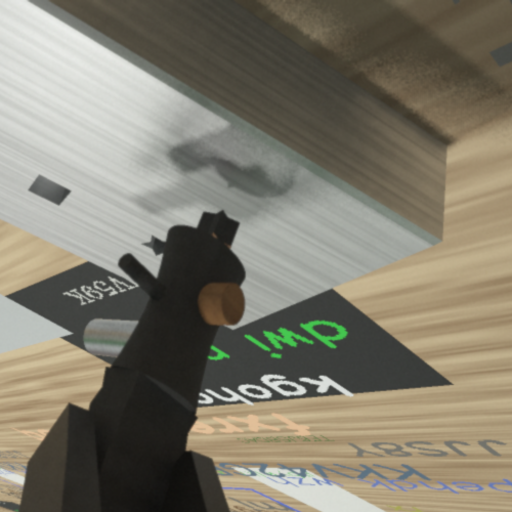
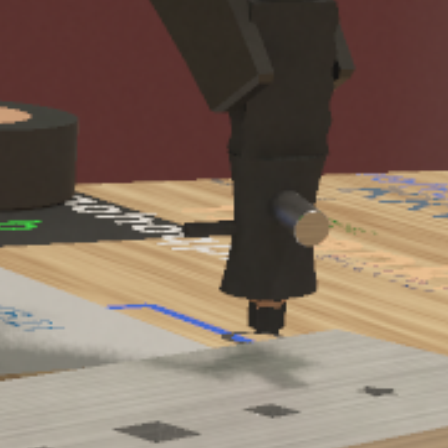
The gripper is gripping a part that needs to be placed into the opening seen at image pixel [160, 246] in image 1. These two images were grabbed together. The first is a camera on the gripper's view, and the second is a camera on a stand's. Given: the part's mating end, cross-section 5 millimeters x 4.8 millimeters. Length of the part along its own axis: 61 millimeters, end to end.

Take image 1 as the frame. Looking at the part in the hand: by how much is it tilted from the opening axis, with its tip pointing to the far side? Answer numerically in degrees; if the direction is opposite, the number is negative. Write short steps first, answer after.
If it were straight, the part would be seen about 56° from end-on
It's seen about 59° from end-on
Its rear end leans 59 - 56 = 3° to the far side, so its tip points to the near side
Answer: -3

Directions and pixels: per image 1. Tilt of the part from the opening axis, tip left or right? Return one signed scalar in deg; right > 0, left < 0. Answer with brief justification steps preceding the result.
Tip at (221, 219)
30 mm back along its center line: (136, 435)
If it were straight, that would be at (170, 443)
The difference has a component of 34.7 px left
At about 9.03 px/mm, that's 34.7 / 9.03 = 3.8 mm
Its rear end leans asin(3.8 / 30) = 7° that way, so its tip points right
Answer: +7

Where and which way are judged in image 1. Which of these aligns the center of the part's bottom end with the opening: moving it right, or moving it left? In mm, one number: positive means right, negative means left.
-7.5

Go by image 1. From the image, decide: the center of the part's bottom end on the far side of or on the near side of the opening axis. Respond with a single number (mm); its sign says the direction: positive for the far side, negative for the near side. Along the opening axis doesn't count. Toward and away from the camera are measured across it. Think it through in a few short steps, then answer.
Image 1: tip at (221, 219), opening at (160, 246)
Image 2: tip at (266, 329), opening at (377, 391)
Let g be the gap along the axis, d the offset away from image 1's camera, and s the offset to the right in image 1
s ≈ 7.5 mm
In image 1 it looks -5.3 mm out along the axis: 0.86 g + 0.51 d - 0.02 s = -5.3
In image 2 it looks -15.3 mm across the axis (right is positive): 0.96 d + 0.27 s = -15.3
Solving: g = 4.7 mm, d = -18.0 mm
Answer: -18.0

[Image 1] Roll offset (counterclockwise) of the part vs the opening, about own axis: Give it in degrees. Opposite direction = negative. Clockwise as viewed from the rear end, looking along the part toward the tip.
-25
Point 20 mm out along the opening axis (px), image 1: (129, 360)
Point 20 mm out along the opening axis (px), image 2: (388, 238)
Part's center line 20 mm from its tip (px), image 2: (275, 185)
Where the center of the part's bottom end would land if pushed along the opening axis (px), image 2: (264, 363)
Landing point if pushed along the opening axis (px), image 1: (227, 191)
